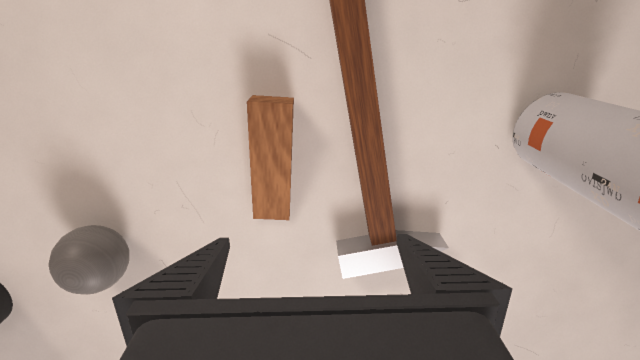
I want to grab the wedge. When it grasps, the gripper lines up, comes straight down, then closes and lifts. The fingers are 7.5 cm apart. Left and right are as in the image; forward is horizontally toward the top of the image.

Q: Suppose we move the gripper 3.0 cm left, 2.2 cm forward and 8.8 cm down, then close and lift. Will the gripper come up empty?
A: Yes.
